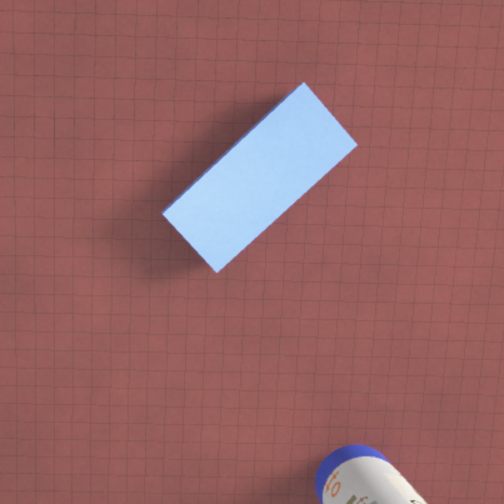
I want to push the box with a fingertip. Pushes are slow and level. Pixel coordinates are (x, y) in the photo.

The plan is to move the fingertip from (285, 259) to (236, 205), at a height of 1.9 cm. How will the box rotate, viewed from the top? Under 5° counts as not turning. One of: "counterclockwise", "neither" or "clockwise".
clockwise
